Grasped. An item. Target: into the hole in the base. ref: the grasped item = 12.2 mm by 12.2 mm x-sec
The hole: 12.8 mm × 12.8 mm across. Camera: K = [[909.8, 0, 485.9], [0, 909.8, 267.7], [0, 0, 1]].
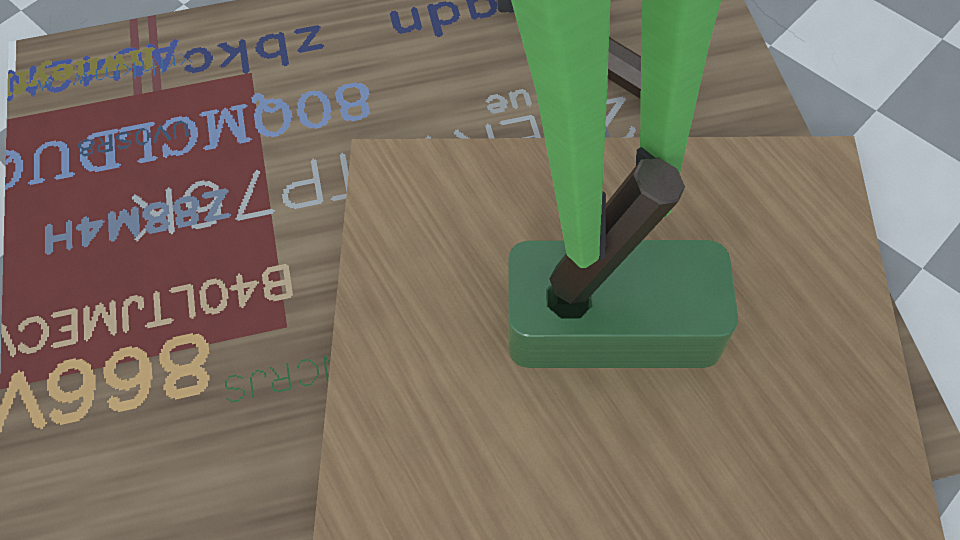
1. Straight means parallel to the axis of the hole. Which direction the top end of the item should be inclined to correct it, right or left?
It should be inclined to the left.

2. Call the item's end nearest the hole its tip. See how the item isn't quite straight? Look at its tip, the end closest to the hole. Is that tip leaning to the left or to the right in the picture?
Left

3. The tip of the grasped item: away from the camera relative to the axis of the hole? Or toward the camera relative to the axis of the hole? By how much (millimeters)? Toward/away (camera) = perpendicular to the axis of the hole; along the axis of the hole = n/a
away, 2.4 mm

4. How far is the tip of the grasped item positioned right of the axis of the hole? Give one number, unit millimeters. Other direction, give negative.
-0.3

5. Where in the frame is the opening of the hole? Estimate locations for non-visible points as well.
(569, 297)

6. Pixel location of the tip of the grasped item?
(570, 284)

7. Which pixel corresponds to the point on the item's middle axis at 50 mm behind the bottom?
(647, 195)

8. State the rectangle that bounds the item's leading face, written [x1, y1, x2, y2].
[551, 266, 589, 302]

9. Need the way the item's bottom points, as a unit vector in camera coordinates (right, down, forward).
[-0.29, 0.44, 0.85]

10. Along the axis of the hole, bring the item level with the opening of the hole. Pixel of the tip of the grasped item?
(569, 290)

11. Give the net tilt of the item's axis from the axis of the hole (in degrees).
18°
